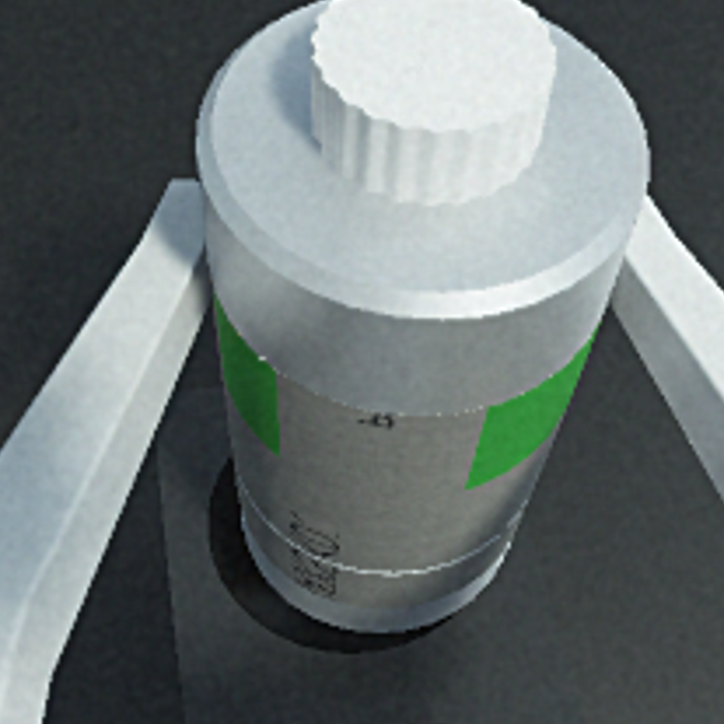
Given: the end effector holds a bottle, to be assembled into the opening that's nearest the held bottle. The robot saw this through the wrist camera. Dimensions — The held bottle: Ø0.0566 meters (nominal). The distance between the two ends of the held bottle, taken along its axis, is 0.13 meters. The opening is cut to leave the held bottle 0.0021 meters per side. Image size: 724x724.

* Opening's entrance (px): [351, 519]
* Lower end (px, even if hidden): [377, 510]
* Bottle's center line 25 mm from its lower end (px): [384, 460]
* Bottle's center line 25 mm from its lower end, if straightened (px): [381, 462]
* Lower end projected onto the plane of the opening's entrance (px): [377, 514]
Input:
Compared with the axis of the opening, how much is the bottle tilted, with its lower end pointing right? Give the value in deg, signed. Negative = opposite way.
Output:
-1
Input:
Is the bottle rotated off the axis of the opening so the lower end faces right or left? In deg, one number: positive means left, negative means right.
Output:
1
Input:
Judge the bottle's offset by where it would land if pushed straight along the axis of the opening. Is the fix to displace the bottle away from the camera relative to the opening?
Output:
No
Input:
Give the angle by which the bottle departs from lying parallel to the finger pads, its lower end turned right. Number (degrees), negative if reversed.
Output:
-1
